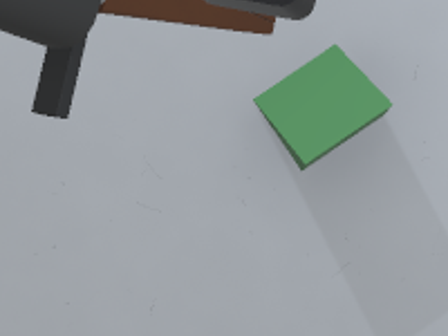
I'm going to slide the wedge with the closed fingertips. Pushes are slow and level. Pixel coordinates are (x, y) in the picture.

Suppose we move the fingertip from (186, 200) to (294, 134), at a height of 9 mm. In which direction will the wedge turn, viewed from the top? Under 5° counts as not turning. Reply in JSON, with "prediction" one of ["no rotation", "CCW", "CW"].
{"prediction": "no rotation"}

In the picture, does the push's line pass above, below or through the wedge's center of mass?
Through it

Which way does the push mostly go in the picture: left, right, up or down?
right
